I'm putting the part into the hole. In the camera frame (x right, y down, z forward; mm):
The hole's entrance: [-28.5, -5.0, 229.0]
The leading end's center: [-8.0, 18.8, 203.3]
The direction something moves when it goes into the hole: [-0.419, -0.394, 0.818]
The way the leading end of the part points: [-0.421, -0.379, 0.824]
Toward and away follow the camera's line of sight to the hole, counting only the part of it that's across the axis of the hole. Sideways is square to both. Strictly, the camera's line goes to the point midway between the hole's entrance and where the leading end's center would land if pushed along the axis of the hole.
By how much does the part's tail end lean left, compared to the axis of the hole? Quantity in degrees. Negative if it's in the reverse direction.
-1

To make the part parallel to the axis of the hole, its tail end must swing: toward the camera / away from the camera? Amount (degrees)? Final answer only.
1° away

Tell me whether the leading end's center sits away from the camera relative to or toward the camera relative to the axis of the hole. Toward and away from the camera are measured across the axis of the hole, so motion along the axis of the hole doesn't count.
away
